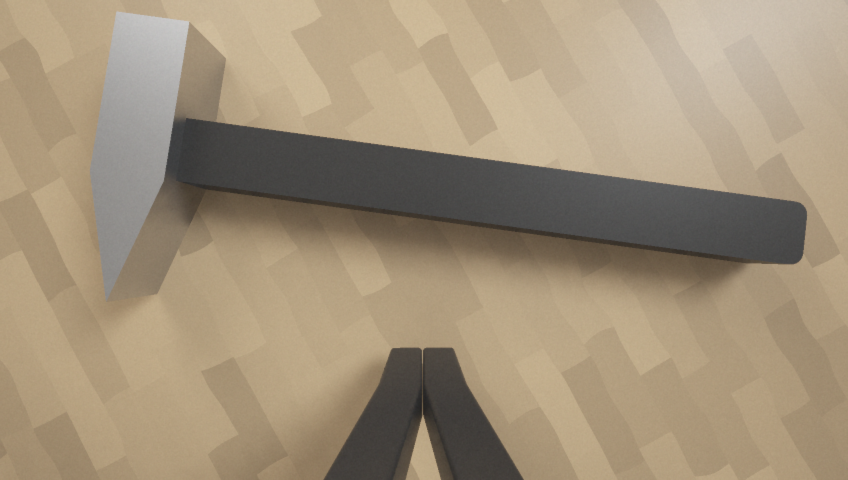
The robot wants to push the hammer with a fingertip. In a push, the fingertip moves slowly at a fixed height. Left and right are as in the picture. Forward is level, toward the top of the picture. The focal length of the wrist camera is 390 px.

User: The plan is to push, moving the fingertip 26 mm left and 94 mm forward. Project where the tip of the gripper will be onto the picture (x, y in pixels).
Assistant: [343, 70]

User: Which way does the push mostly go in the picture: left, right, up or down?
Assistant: up

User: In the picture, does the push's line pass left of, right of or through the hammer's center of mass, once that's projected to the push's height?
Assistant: Right of it

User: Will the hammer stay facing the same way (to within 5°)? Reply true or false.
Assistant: false
